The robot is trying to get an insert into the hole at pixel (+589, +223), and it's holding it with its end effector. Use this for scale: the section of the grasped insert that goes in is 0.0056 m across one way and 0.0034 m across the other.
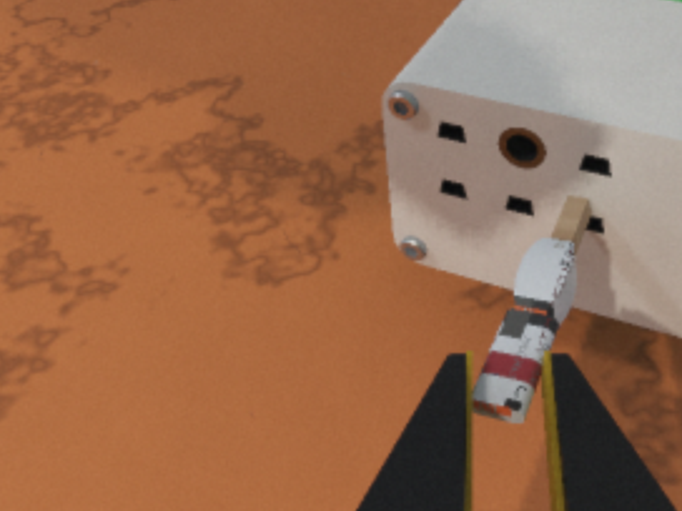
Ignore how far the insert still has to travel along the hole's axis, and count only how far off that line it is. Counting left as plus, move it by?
-3.7 mm
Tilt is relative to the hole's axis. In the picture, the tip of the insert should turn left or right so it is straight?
right
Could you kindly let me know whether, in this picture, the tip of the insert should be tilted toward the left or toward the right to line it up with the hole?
The tip should be tilted toward the right.
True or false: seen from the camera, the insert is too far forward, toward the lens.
True
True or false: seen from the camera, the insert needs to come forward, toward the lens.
False
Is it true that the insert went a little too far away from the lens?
No
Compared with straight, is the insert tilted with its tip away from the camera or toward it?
It's tilted with its tip toward the camera.
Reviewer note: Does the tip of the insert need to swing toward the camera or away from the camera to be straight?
The tip needs to swing 2.5° away from the camera.
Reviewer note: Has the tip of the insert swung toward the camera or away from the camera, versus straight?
The tip has swung 2.5° toward the camera.
